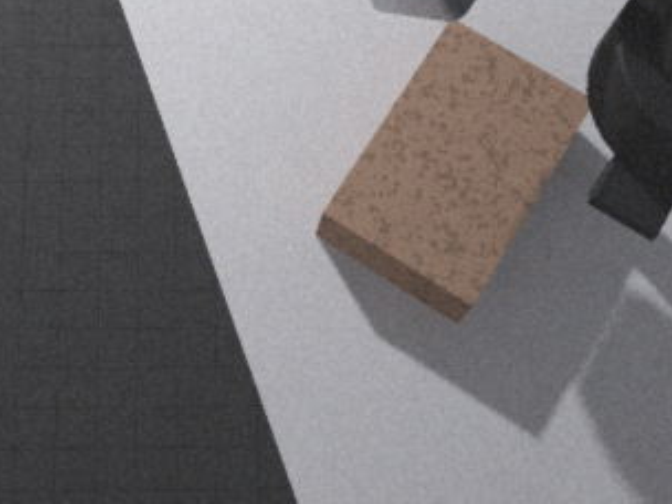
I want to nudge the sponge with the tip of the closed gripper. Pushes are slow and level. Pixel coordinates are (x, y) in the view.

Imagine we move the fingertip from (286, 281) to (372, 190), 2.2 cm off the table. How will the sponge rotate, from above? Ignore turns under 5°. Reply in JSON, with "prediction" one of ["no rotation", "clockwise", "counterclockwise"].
{"prediction": "clockwise"}
